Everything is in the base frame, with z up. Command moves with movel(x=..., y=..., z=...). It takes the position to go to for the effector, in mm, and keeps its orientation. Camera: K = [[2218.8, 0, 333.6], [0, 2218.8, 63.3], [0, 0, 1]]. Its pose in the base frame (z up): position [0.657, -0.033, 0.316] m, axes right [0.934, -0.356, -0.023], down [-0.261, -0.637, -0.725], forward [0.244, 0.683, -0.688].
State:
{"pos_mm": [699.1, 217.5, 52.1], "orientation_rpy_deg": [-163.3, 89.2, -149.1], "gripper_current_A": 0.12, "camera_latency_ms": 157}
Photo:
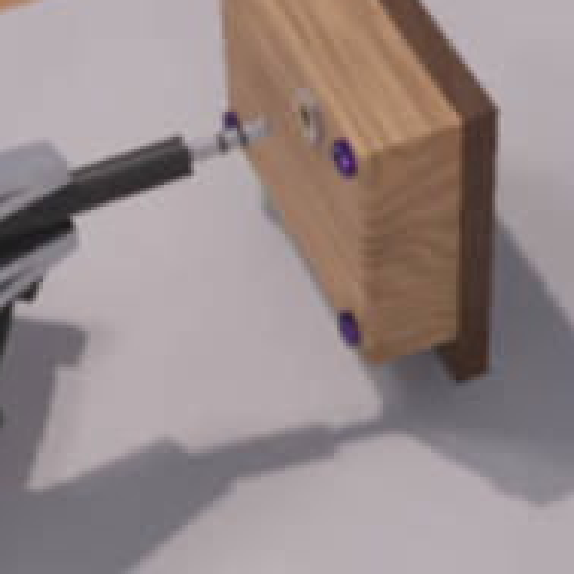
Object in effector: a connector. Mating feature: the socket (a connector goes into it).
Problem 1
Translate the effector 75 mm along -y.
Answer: movel(x=699.1, y=142.5, z=52.1)
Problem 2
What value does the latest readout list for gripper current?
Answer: 0.12 A
